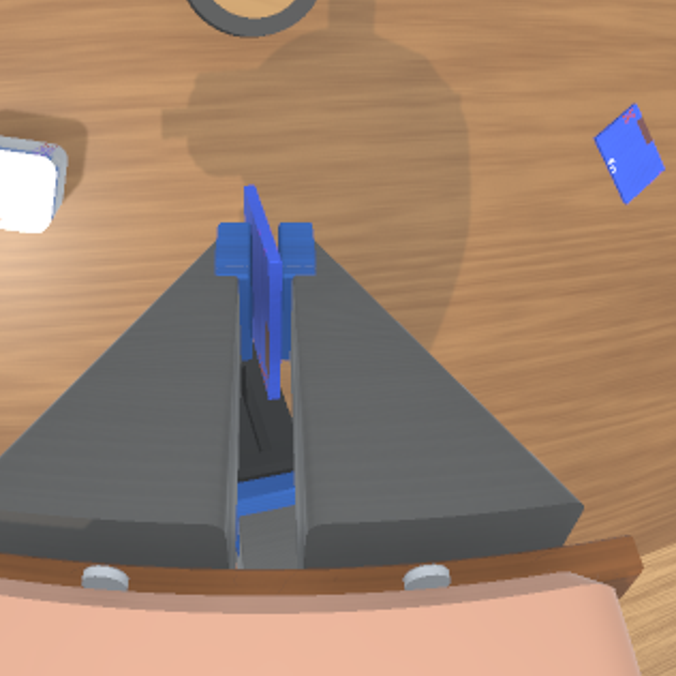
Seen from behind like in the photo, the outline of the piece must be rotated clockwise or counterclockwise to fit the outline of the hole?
counterclockwise
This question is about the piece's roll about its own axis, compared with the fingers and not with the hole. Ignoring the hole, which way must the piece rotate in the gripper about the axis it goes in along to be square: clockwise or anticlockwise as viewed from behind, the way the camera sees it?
clockwise
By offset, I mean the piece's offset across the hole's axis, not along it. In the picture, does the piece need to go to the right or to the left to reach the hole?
It needs to go to the left.
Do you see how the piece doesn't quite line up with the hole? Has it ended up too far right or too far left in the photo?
It's ended up too far right.
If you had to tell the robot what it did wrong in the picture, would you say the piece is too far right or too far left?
I'd say it's too far right.
